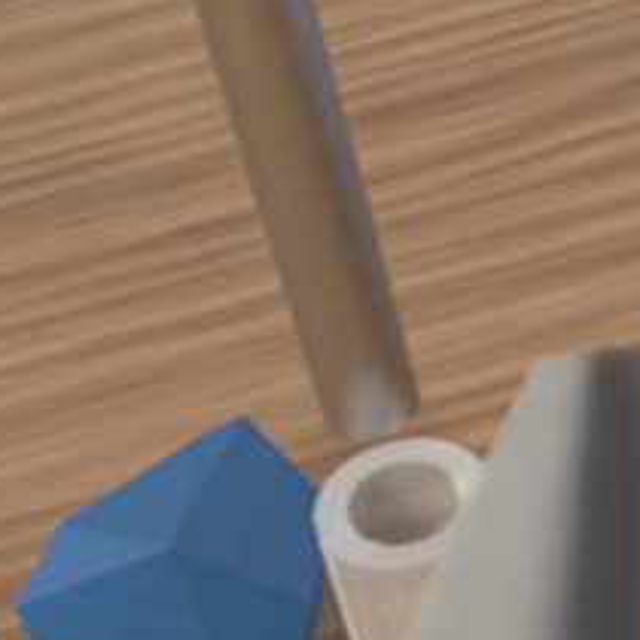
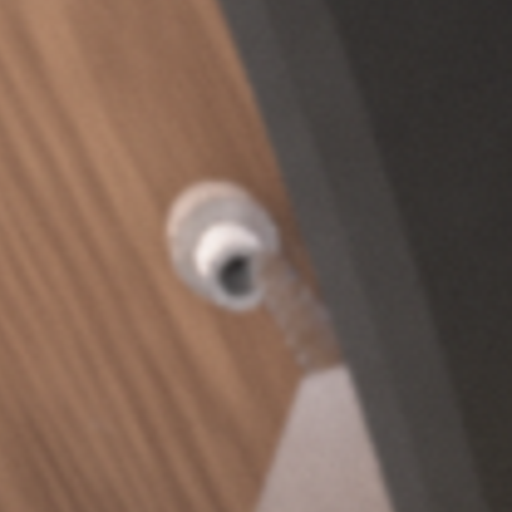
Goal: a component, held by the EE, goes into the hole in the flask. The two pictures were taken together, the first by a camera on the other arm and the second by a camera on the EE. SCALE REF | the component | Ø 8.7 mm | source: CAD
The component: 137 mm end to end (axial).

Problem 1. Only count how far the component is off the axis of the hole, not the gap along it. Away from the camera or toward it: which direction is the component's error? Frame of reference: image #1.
Away from the camera.
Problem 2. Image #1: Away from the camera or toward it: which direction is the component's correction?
Toward the camera.
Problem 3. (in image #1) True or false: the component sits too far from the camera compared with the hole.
True
